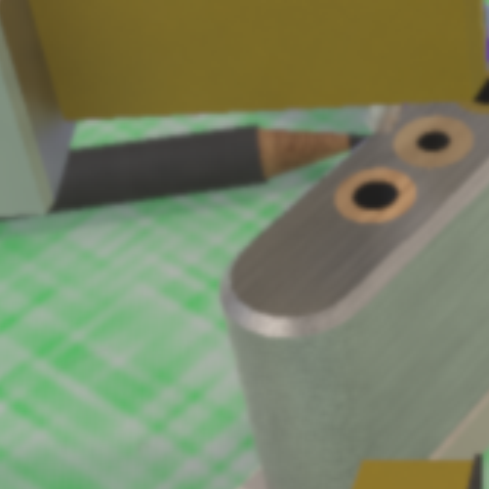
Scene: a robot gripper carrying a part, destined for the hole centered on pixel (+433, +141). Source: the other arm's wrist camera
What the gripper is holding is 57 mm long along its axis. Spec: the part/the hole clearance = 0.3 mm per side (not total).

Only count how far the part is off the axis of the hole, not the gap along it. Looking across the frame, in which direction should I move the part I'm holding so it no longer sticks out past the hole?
To the right.
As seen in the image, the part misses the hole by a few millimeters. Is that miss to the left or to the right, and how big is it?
To the left, 6.9 mm
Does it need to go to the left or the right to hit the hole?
right
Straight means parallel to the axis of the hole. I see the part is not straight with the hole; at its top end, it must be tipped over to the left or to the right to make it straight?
It must be tipped to the left.
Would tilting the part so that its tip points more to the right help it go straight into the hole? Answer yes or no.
yes
